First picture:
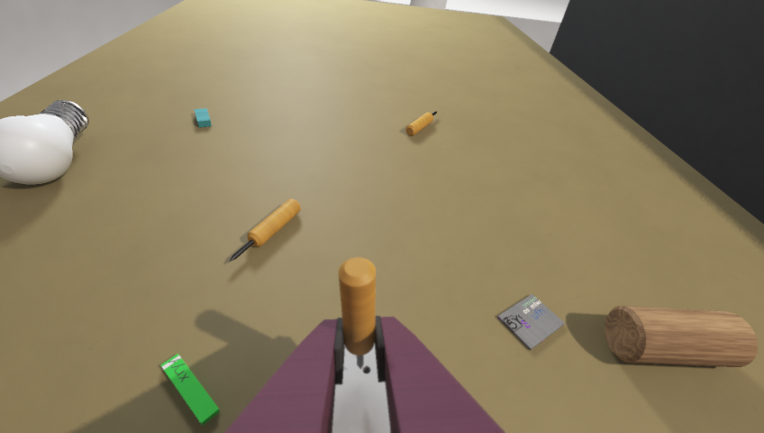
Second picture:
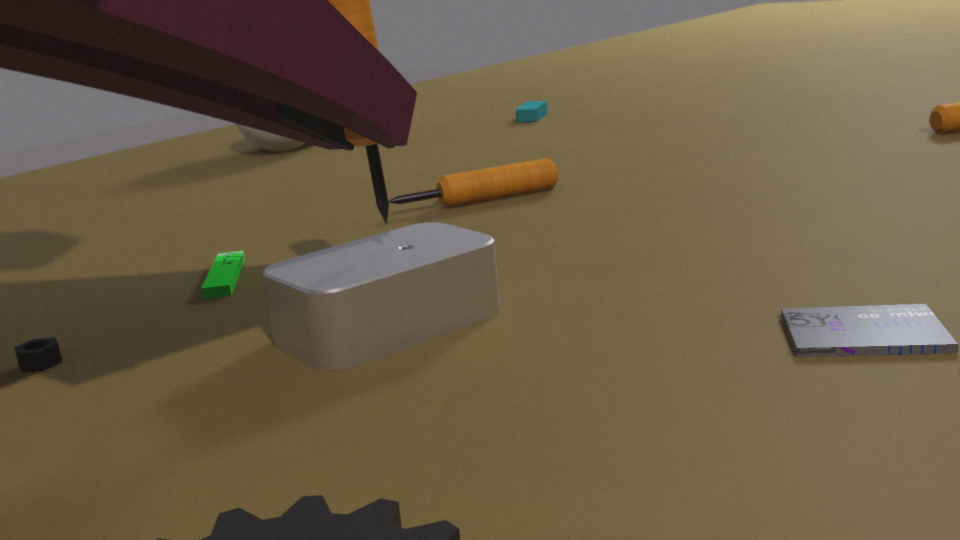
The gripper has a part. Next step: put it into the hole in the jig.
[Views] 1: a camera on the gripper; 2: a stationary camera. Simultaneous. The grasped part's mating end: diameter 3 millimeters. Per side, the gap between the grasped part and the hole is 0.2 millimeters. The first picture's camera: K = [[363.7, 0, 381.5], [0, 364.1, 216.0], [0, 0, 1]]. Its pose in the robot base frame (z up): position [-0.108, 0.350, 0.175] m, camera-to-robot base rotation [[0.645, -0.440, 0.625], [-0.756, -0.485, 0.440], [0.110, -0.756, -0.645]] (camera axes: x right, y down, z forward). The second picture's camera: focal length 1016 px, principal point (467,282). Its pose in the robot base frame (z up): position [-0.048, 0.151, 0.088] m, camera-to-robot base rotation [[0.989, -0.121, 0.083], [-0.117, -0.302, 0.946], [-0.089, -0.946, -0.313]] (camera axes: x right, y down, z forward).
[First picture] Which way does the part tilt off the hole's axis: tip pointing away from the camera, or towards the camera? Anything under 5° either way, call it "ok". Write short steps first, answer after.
If it were straight, the part would be seen about 27° from end-on
It's seen about 26° from end-on
Its top leans 27 - 26 = 1° towards the camera, so its tip points away from the camera
Final answer: ok
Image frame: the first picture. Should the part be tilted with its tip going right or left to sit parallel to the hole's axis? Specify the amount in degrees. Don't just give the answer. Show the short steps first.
Tip at (360,368)
50 mm back along its center line: (358,296)
If it were straight, that would be at (371,295)
The difference has a component of 13.0 px left
At about 3.0 px/mm, that's 13.0 / 3.0 = 4.3 mm
Its top leans asin(4.3 / 50) = 5° that way, so its tip points right
Final answer: left, 5°
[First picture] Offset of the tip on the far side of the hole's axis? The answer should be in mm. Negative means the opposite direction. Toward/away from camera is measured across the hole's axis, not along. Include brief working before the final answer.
The first picture: tip at (360,368), hole at (366,369)
The second picture: tip at (386,223), hole at (406,247)
Let g be the gap along the axis, d the offset away from the first picture's camera, and s the offset to the right in the first picture
s ≈ -2.6 mm
In the first picture it looks 0.0 mm out along the axis: 0.45 g + 0.89 d + 0.01 s = 0.0
In the second picture it looks 6.4 mm out along the axis: 0.96 g + 0.16 d - 0.22 s = 6.4
Solving: g = 6.6 mm, d = -3.3 mm
Final answer: -3.3
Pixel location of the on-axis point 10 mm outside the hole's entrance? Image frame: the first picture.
(368,358)
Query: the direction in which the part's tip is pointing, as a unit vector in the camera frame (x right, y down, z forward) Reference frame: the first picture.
[-0.02, 0.75, 0.66]
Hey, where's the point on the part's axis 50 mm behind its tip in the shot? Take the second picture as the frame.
(347,15)
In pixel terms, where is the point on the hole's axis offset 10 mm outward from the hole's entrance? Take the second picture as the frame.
(402,208)
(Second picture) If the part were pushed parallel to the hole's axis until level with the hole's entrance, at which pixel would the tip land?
(389,249)
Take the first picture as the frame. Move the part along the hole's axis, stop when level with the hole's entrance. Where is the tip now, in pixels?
(359,376)
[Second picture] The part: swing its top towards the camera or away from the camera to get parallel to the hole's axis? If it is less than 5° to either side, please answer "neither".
neither
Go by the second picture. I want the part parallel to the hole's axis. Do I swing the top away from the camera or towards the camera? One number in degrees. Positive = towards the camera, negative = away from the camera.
+3
